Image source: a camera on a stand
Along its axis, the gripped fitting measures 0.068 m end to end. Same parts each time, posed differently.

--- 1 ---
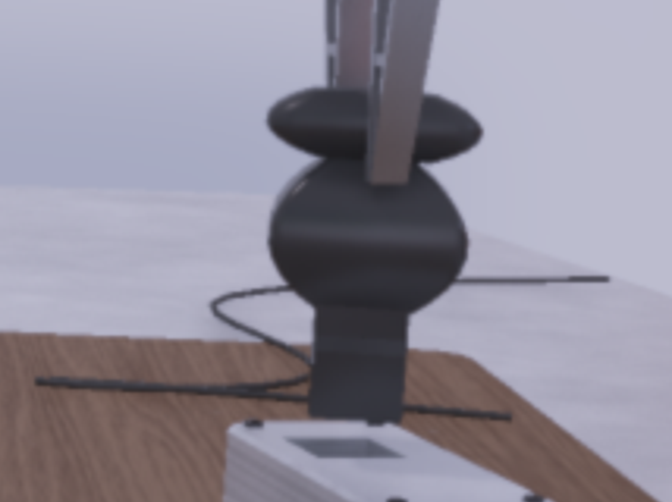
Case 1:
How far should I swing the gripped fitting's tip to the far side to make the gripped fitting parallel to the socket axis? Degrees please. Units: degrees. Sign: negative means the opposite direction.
0
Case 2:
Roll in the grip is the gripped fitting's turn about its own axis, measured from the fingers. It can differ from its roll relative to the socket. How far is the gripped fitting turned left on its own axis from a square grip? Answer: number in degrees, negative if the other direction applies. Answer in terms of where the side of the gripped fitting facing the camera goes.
15
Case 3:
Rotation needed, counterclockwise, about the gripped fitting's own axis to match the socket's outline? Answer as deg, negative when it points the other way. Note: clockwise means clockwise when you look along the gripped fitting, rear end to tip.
23
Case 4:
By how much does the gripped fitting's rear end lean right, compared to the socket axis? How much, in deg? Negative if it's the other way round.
0
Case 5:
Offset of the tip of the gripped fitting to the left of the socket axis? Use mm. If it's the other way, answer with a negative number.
-1.6
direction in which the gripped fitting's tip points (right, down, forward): [-0.06, 1.00, 0.06]

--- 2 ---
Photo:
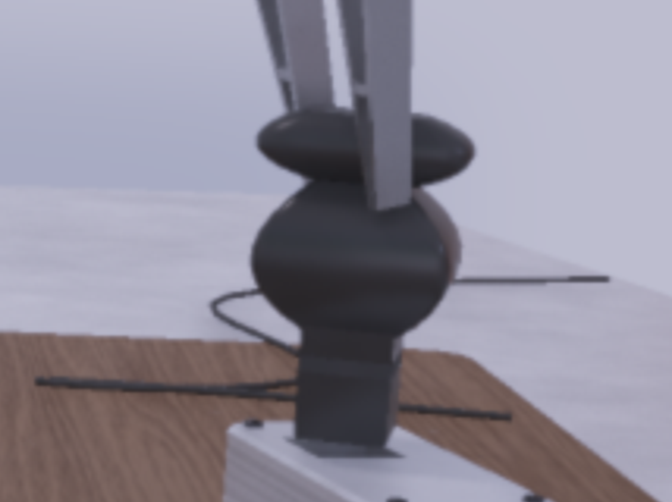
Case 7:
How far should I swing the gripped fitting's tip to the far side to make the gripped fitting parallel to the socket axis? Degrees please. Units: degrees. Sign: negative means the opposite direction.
-2
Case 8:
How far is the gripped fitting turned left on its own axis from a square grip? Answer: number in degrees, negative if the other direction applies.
32
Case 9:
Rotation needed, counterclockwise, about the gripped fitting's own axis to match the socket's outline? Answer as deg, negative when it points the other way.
32
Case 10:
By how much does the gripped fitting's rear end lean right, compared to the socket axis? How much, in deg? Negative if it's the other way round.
0
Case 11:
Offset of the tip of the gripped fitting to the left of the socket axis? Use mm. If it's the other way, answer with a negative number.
-0.1
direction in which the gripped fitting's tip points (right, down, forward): [-0.06, 0.99, 0.10]

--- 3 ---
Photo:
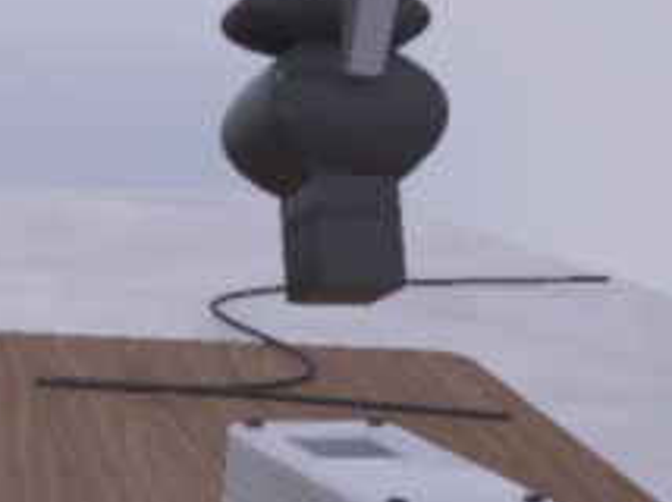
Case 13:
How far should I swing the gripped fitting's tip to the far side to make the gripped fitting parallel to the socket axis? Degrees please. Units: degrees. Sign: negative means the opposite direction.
20
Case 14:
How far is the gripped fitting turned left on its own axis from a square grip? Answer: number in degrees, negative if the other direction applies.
1
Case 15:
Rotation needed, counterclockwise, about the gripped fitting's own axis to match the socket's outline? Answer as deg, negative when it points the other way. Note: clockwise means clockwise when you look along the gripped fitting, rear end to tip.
1
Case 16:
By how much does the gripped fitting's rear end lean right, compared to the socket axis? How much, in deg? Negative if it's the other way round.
-8
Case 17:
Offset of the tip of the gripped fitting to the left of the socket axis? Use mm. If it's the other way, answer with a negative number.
1.7
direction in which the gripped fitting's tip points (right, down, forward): [0.06, 0.96, -0.28]
